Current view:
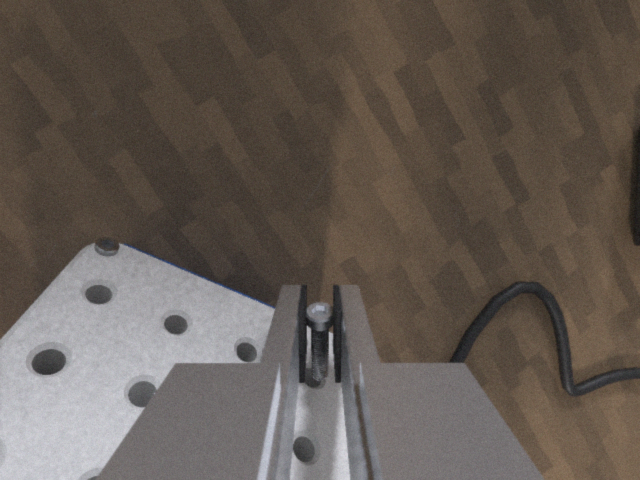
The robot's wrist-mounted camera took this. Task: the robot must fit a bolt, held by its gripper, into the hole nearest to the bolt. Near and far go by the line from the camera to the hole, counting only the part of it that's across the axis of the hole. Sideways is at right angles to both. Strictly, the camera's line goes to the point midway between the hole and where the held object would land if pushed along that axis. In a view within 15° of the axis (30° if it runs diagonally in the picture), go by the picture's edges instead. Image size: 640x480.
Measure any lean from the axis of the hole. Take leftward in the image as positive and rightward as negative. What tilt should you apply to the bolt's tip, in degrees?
27°

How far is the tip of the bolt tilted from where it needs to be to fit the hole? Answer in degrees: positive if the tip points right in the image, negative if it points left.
+27°

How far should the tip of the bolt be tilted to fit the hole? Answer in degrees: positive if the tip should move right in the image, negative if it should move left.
-27°

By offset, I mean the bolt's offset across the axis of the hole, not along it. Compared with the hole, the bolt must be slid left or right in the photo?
Left

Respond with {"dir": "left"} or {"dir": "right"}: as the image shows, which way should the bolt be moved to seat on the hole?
{"dir": "left"}
